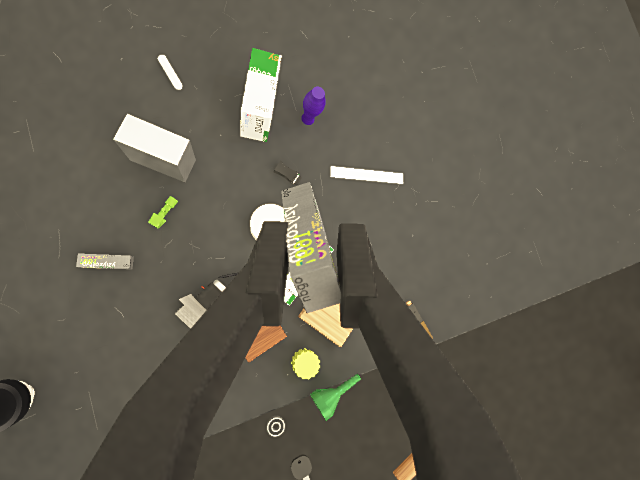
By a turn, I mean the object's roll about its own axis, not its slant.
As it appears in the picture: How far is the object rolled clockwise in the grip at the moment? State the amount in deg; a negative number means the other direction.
-18
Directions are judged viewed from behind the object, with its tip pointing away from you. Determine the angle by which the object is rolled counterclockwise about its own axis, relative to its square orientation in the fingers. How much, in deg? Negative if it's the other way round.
18
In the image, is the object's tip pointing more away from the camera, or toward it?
away
